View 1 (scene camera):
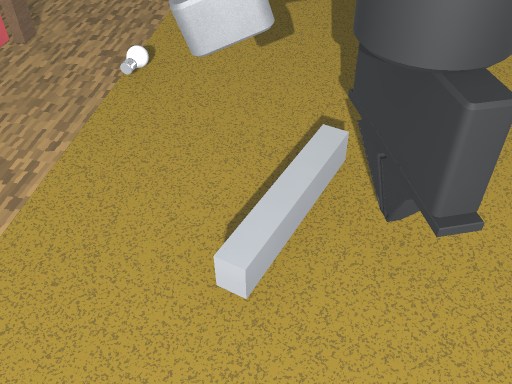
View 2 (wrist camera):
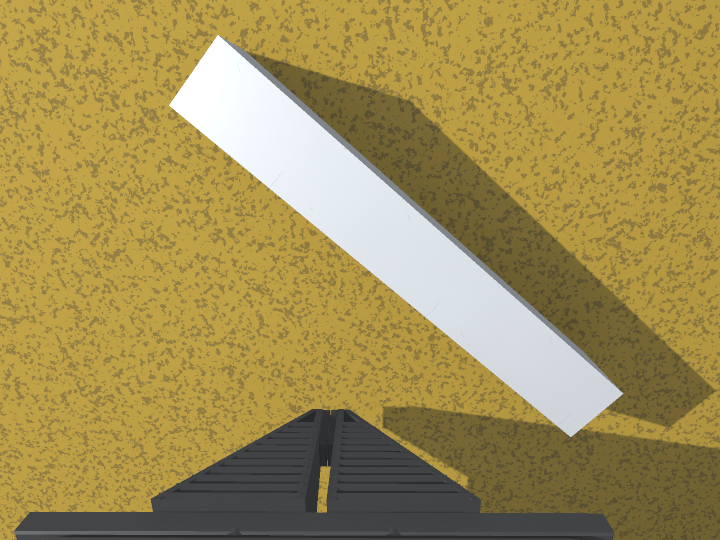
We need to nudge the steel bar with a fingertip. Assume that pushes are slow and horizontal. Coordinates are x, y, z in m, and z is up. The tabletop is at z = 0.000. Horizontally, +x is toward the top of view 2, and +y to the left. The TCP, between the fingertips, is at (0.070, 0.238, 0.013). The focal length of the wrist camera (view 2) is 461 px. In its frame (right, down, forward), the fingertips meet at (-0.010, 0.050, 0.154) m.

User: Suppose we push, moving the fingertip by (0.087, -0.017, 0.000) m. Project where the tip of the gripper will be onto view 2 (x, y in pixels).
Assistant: (386, 149)

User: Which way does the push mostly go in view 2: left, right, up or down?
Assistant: up

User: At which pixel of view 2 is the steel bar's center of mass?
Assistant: (413, 250)

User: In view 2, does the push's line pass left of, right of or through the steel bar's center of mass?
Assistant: Left of it

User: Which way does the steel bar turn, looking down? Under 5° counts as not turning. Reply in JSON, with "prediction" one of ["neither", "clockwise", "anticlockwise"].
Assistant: {"prediction": "clockwise"}

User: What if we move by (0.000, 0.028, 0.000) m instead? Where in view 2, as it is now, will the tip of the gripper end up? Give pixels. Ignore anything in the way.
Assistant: (247, 421)
